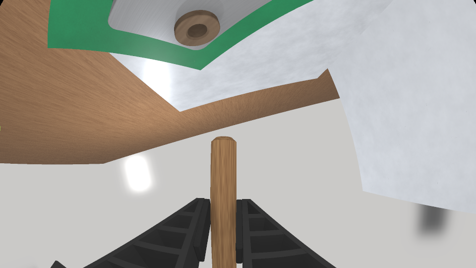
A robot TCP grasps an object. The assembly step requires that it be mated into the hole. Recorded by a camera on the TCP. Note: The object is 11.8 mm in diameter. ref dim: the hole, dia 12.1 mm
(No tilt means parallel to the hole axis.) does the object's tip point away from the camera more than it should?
yes
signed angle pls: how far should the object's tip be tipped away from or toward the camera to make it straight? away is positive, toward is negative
-5.8°
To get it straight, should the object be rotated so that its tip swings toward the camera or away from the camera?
Toward the camera
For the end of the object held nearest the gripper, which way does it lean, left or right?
left
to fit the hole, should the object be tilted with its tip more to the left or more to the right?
left
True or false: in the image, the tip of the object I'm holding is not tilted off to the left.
True
